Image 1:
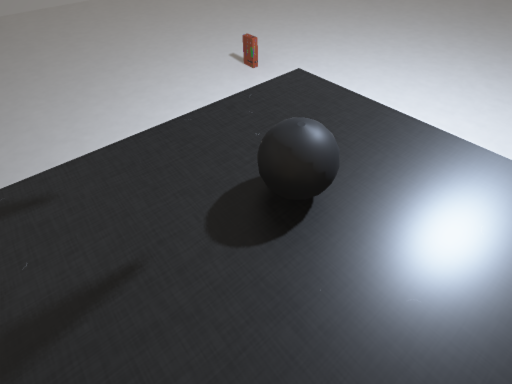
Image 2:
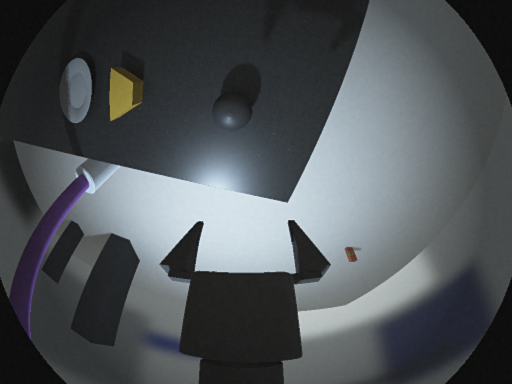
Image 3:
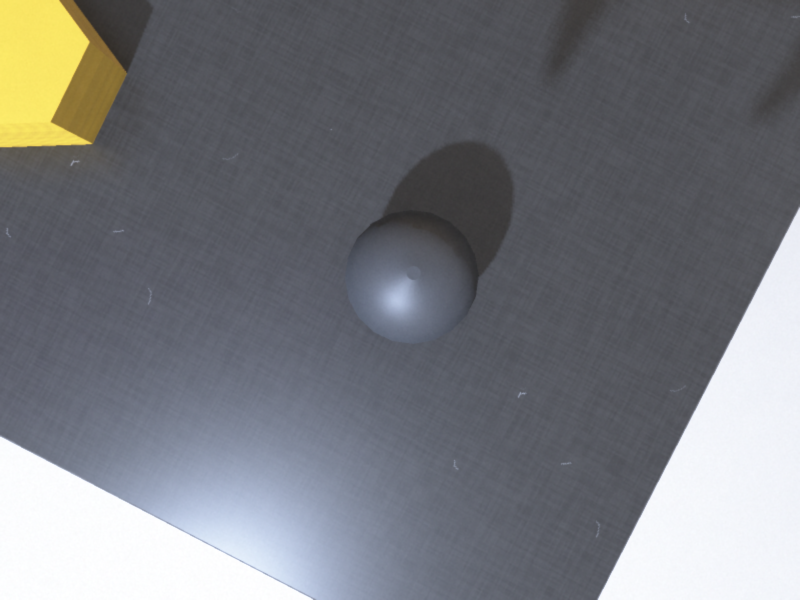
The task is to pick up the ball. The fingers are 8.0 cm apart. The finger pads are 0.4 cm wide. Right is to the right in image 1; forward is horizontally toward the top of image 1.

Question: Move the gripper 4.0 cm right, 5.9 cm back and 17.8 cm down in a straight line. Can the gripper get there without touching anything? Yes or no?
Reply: No
